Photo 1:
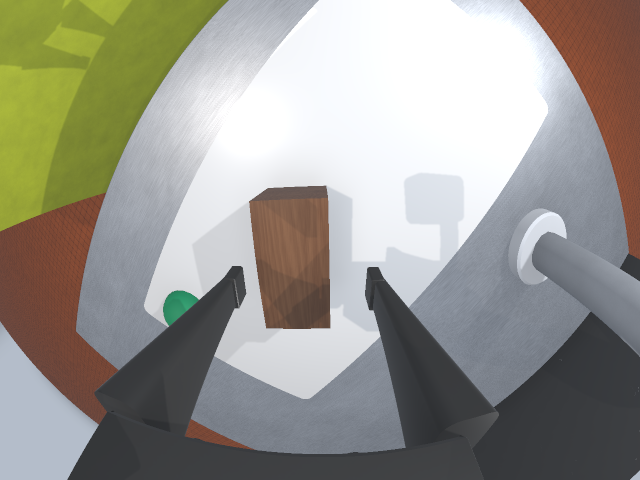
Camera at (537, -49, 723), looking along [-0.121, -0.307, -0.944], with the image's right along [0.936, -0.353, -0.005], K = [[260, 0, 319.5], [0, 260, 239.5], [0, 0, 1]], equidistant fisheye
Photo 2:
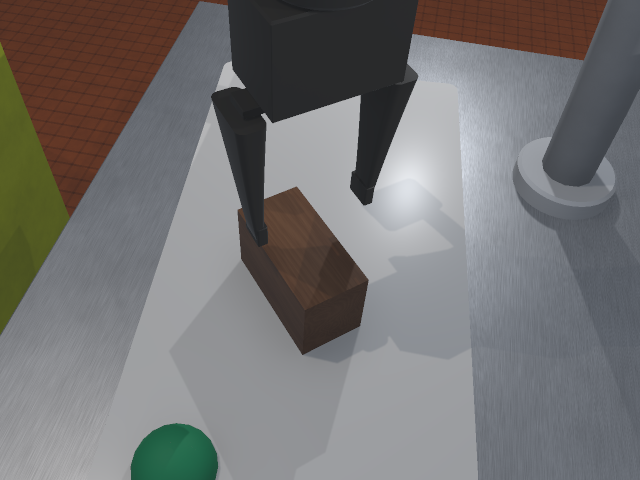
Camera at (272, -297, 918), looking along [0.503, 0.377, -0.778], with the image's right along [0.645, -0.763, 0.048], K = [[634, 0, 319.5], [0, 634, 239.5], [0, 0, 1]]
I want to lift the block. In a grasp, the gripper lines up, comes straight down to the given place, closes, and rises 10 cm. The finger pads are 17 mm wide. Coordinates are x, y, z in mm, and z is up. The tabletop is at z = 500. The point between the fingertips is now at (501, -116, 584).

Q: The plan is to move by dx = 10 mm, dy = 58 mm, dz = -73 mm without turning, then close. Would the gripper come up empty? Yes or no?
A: Yes

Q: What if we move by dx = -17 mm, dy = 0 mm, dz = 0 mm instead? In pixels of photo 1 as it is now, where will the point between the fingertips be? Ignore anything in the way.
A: (279, 289)

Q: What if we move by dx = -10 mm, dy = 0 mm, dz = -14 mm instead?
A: (291, 276)
